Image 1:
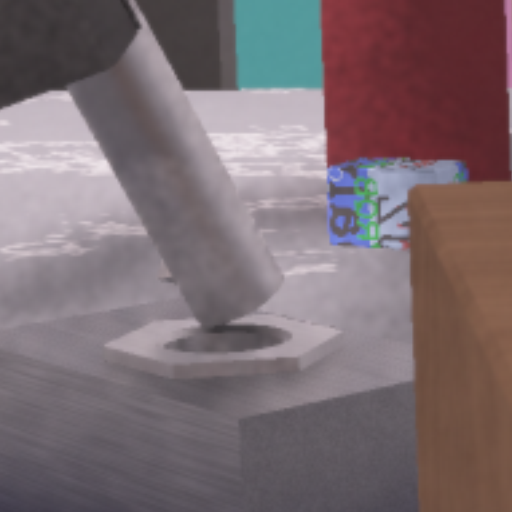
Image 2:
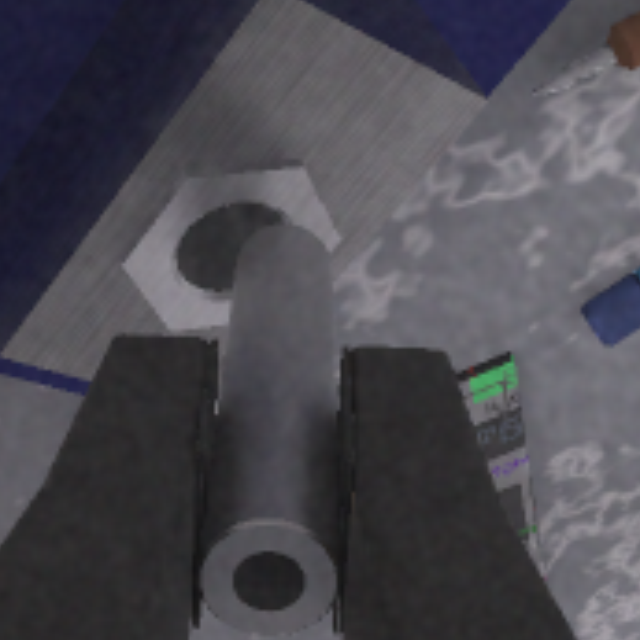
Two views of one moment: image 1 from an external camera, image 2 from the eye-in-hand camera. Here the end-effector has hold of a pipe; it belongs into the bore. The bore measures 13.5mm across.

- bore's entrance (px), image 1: [223, 338]
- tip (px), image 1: [239, 297]
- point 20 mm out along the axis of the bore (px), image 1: [215, 158]
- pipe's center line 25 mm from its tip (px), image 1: [136, 109]
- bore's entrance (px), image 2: [234, 252]
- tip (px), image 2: [284, 268]
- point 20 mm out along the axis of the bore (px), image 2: [291, 374]
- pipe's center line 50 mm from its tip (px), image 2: [272, 513]
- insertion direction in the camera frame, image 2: [-0.32, -0.68, 0.66]
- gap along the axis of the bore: 3.6 mm
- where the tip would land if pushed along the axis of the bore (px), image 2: [274, 247]
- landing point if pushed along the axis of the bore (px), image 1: [241, 329]

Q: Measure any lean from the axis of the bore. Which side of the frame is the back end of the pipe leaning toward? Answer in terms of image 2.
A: Left

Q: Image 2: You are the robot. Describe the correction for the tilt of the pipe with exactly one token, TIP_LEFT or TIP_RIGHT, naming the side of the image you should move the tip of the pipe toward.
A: TIP_LEFT

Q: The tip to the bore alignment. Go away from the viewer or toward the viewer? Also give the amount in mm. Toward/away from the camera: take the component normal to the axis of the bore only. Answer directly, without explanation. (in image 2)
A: toward, 2.1 mm

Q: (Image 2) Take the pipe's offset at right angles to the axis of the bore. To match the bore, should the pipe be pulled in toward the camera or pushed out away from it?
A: Pulled in

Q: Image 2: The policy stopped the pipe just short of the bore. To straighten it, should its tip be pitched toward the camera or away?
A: Its tip should be pitched toward the camera.

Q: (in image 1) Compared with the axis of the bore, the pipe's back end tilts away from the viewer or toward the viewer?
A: toward
